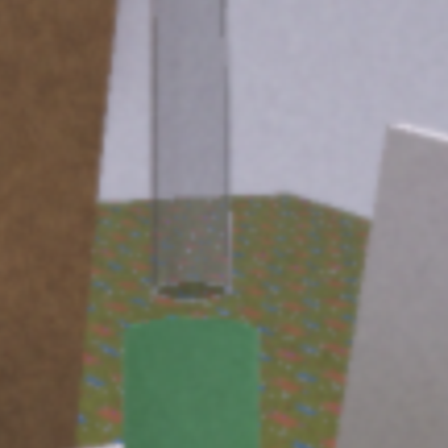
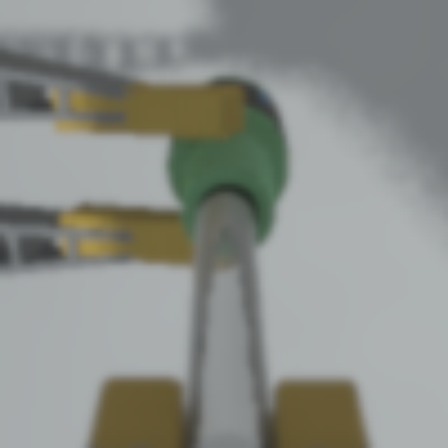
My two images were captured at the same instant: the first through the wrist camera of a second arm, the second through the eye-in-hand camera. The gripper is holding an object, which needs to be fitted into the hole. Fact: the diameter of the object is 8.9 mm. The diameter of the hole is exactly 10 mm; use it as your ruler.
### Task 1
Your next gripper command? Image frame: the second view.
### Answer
It's lined up and straight, so guide it straight in.
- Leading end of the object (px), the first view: (191, 291)
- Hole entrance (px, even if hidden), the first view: (190, 330)
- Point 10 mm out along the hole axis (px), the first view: (190, 242)
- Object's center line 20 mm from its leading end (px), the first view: (190, 121)
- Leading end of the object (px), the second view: (225, 221)
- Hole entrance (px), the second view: (228, 213)
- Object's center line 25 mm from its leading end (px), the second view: (225, 266)
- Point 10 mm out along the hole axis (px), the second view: (228, 230)
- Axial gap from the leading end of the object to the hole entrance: 4.3 mm
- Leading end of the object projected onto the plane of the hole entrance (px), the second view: (225, 214)
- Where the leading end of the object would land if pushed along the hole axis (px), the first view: (191, 329)
